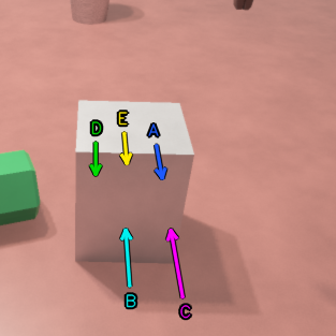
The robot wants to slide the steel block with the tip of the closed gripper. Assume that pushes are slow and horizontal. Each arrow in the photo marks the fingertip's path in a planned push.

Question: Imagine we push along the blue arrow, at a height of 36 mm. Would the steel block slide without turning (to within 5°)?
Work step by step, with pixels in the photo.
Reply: The push goes from [156, 145] to [162, 177].
In the photo, it goes mostly down.
The center of mass is at [126, 182]. Projected to the push's height, it's at [126, 190].
The push's line passes right of the center of mass.
Pushing down, right of the center of mass, turns it clockwise.
Answer: No
